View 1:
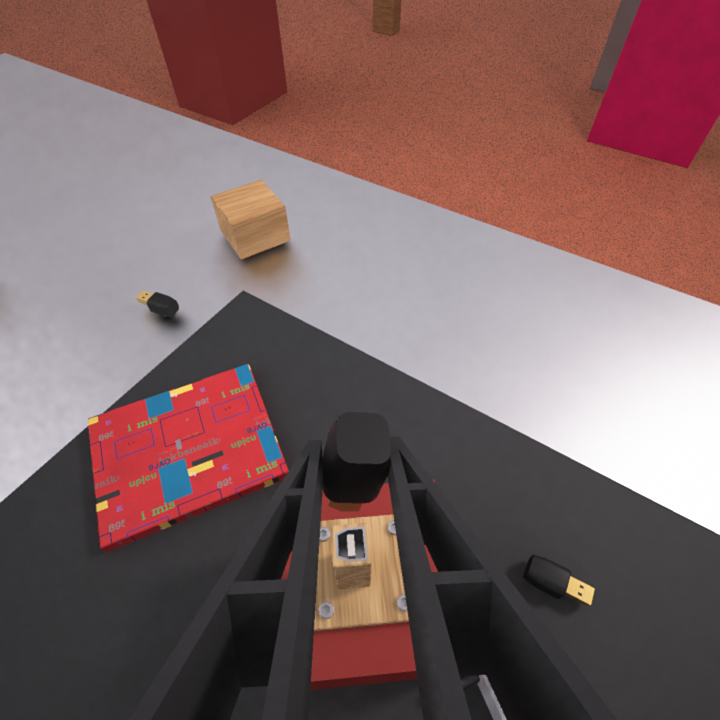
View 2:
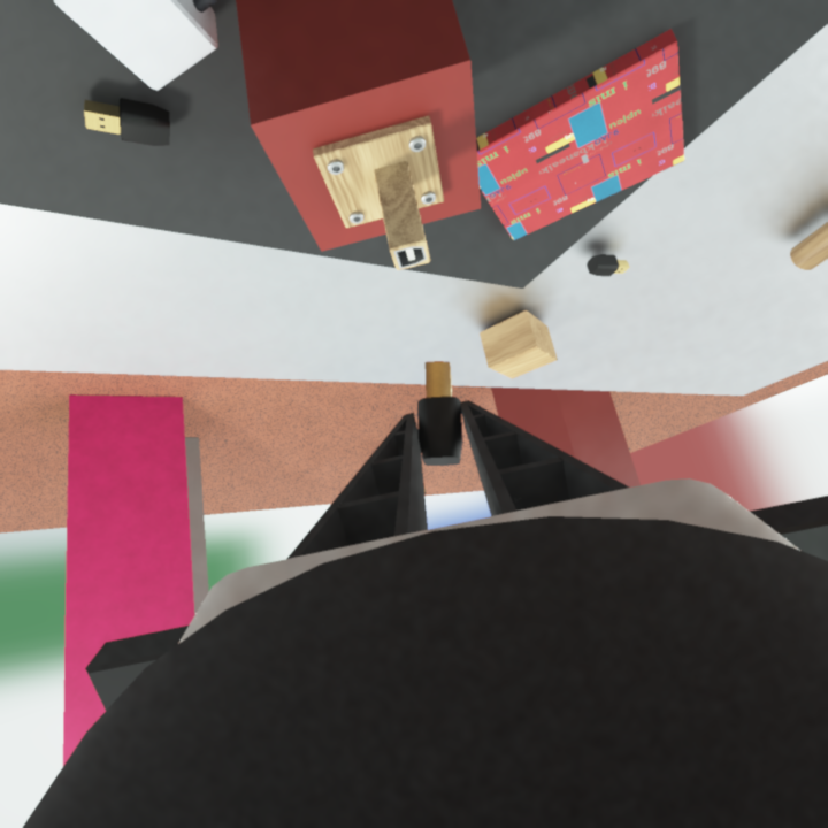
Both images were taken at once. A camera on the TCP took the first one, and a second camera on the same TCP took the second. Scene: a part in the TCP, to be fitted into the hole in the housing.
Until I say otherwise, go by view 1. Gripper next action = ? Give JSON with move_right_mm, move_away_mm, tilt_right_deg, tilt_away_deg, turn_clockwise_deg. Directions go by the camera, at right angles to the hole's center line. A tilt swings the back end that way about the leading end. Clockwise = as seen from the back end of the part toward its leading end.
{"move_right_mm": 0.9, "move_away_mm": -0.7, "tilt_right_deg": -10, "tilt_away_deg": 0, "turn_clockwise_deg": -2}
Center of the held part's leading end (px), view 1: [343, 495]
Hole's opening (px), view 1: [350, 544]
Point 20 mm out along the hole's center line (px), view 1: [349, 523]
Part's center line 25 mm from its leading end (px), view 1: [359, 448]
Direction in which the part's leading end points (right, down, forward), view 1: [-0.15, 0.61, 0.78]
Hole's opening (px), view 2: [411, 256]
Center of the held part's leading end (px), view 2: [438, 365]
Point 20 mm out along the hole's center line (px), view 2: [422, 309]
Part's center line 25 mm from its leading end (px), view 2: [441, 445]
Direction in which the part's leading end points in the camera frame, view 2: [-0.02, -0.95, 0.30]
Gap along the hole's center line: 39.5 mm
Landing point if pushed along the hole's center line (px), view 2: [413, 257]
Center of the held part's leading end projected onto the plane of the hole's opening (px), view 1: [347, 542]
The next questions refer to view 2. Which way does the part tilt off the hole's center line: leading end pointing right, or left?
Right
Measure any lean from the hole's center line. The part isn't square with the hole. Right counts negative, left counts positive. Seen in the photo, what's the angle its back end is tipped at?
10°
